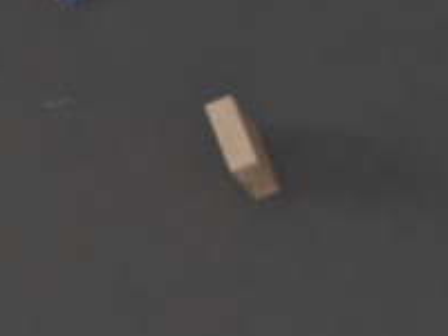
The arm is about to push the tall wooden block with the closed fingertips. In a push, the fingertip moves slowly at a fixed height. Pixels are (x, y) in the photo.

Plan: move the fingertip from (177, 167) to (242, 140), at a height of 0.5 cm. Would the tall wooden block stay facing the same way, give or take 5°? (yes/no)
no
